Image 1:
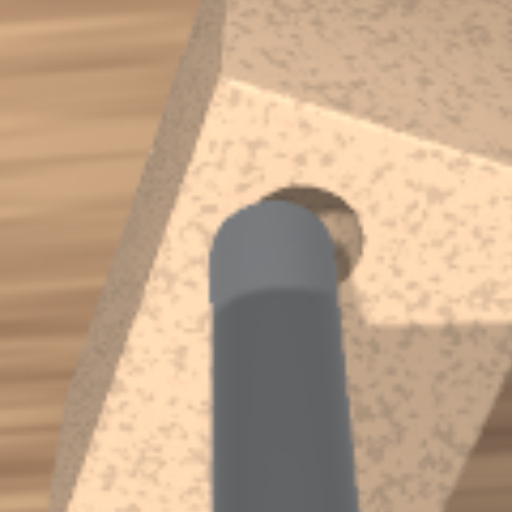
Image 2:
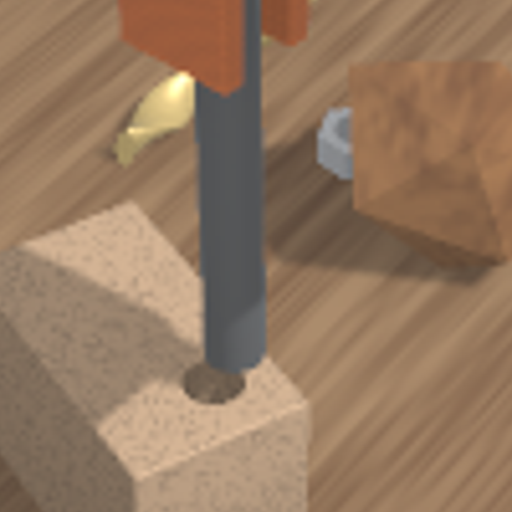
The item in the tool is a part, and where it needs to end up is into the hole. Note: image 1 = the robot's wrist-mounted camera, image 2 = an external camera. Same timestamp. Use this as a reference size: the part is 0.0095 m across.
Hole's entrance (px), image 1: [301, 241]
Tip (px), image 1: [272, 256]
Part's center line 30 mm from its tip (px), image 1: [284, 482]
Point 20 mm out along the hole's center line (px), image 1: [298, 378]
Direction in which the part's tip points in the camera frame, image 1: [-0.01, -0.60, 0.80]
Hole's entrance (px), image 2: [213, 382]
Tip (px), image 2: [235, 350]
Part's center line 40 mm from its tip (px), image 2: [229, 154]
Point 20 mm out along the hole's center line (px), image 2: [214, 285]
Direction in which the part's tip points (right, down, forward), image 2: [-0.03, 0.79, 0.61]
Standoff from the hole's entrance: 7 mm
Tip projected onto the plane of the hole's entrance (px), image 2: [234, 381]
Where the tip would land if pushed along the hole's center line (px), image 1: [274, 214]
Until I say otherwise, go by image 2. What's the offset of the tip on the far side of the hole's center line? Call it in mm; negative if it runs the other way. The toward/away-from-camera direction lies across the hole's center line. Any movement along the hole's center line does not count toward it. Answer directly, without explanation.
0
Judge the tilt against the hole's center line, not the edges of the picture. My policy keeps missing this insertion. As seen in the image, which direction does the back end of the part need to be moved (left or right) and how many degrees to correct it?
Right, 2 degrees
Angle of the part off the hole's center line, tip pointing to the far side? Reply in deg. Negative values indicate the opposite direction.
+2
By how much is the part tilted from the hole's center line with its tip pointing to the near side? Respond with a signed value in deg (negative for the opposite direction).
-2
